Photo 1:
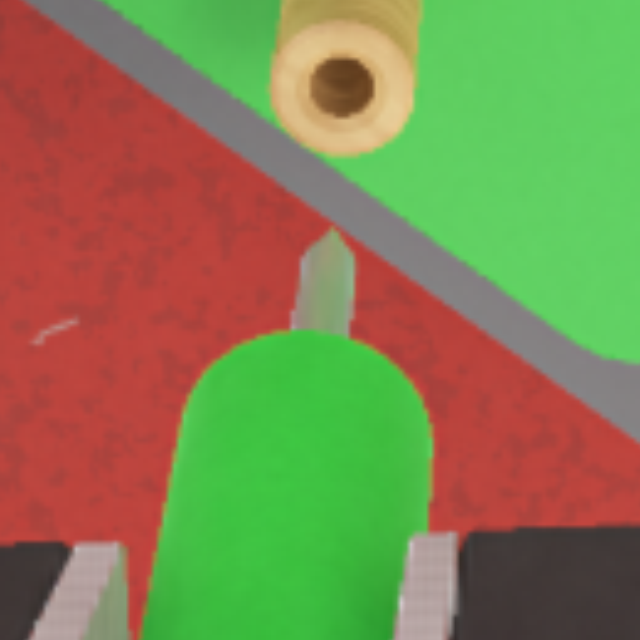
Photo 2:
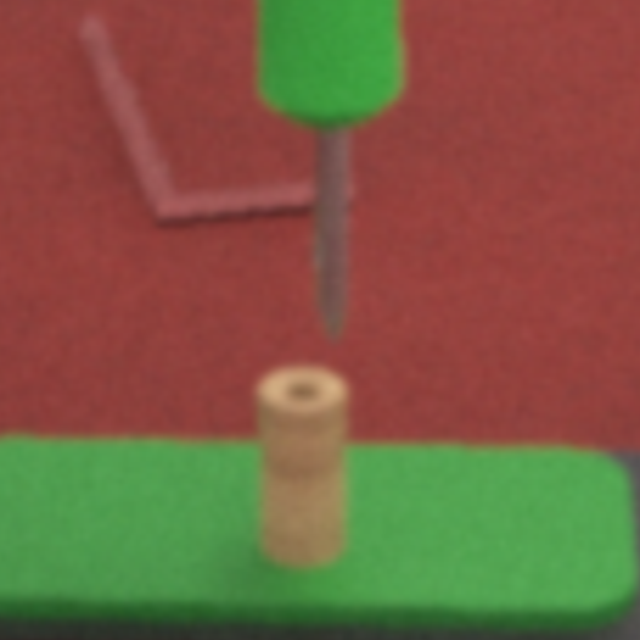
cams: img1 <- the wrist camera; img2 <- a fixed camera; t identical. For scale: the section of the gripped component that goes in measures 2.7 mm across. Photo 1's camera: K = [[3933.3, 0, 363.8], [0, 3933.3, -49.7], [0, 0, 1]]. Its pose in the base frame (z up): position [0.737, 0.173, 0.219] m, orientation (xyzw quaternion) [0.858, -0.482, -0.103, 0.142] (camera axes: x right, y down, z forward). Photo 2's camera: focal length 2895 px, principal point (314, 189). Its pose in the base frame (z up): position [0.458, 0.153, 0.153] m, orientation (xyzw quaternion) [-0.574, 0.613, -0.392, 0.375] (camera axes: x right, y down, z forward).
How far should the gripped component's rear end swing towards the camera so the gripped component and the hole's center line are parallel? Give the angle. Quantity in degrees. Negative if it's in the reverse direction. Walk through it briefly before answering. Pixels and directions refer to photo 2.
If it were straight, the gripped component would be seen about 63° from end-on
It's seen about 63° from end-on
Its rear end leans 63 - 63 = 0°
So: 0
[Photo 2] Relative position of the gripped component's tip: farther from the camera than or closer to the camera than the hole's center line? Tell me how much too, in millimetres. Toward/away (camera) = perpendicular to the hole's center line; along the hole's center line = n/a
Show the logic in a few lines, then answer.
Photo 2: tip at (333, 344), hole at (302, 387)
Photo 1: tip at (332, 233), hole at (341, 91)
Let g be the gap along the axis, d the offset away from photo 2's camera, and s the offset to the right in photo 2
s ≈ 2.6 mm
In photo 2 it looks 3.5 mm out along the axis: 0.88 g + 0.47 d = 3.5
In photo 1 it looks 6.9 mm out along the axis: 0.38 g - 0.82 d + 0.43 s = 6.9
Solving: g = 6.2 mm, d = -4.2 mm
So: Closer, 4.2 mm
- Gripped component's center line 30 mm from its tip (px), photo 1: (295, 529)
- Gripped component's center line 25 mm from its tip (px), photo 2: (329, 58)
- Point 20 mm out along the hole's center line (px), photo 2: (299, 168)
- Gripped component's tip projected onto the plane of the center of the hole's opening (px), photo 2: (334, 410)
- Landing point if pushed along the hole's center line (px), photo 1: (338, 182)
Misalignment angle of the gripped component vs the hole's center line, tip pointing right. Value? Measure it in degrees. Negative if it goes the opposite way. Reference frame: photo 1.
0
